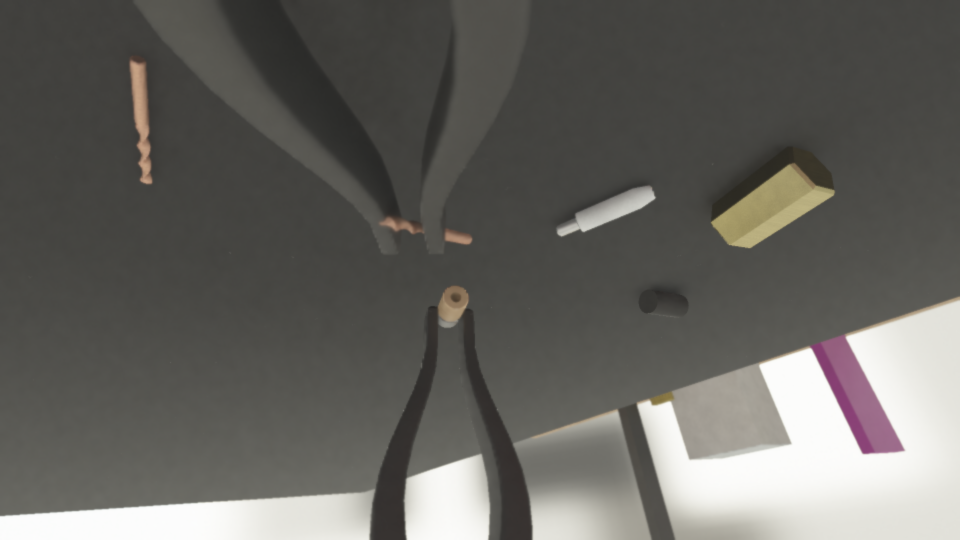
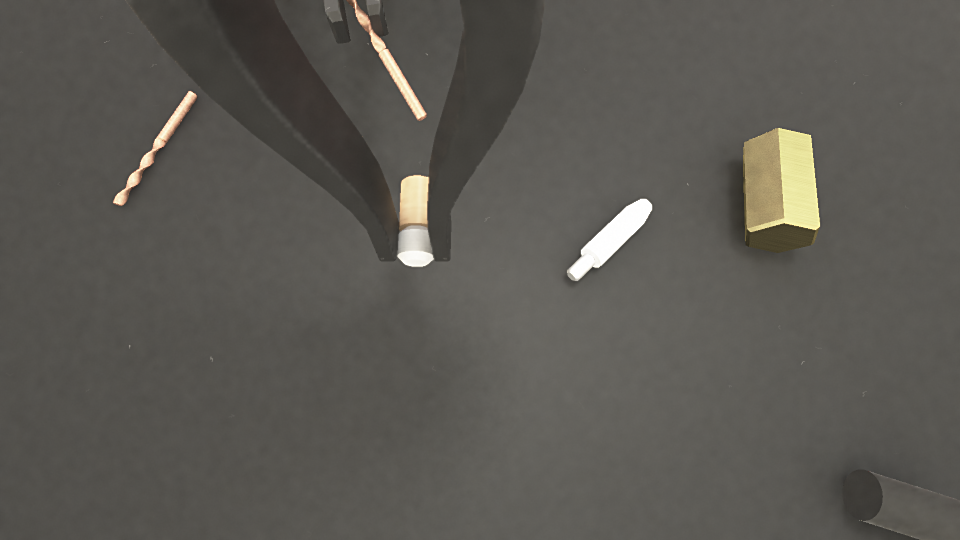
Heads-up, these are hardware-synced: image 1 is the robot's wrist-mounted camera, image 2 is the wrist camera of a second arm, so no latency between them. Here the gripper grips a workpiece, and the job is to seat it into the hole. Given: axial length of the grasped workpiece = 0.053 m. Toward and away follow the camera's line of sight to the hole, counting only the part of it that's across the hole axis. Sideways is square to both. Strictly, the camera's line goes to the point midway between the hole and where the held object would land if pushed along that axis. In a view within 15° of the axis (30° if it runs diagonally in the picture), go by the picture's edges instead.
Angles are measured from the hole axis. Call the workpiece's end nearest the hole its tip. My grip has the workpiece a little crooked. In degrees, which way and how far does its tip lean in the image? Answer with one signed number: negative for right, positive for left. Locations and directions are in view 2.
-34°

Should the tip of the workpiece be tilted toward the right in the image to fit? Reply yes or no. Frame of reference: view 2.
no

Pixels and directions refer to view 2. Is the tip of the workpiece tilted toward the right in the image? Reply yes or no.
yes

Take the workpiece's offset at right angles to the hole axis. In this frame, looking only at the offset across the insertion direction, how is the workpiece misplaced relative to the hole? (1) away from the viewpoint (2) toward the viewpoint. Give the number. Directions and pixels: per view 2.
1

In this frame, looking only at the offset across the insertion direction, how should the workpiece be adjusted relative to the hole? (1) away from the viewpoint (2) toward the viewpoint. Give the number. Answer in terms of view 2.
2

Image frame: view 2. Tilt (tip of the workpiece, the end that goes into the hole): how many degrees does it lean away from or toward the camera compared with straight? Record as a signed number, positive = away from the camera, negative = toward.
21°

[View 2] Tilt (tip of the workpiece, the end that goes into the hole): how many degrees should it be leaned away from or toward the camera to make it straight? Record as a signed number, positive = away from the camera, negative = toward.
-21°

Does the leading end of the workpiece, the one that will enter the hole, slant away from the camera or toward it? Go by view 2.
away
